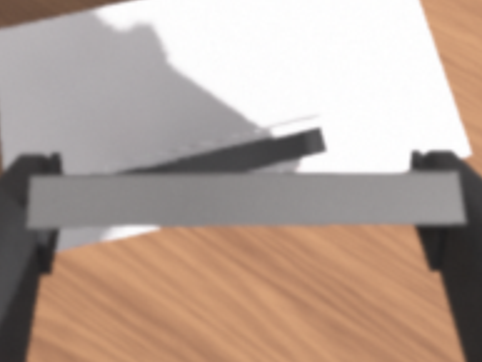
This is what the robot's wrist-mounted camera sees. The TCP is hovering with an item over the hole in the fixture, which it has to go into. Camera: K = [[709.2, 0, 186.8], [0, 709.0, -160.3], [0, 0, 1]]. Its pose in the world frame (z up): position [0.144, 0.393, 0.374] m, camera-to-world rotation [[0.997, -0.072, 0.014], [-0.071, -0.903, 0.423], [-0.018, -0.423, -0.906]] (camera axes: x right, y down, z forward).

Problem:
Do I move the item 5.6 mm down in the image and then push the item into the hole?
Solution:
Not yet. That move goes the wrong way. Turn the item 11° counterclockwise, as seen from its back end. Move the item 5.6 mm up in the image. Then slide it straight in.
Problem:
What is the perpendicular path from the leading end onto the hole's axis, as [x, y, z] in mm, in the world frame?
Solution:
[0.2, 5.6, 0.0]
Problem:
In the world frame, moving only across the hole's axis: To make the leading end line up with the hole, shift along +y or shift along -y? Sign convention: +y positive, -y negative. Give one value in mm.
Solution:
5.6
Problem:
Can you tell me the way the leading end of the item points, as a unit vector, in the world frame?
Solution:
[0.00, 0.00, -1.00]
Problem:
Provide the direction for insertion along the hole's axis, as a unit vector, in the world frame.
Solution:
[0.00, 0.00, -1.00]
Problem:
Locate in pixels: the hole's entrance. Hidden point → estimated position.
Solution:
(221, 162)
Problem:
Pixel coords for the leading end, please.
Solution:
(223, 185)
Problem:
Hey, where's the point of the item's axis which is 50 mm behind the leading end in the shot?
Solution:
(231, 190)
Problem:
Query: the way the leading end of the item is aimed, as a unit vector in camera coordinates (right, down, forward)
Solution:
[0.02, 0.42, 0.91]
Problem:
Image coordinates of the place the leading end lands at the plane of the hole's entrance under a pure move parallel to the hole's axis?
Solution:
(222, 185)
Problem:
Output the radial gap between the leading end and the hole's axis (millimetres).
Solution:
5.6 mm
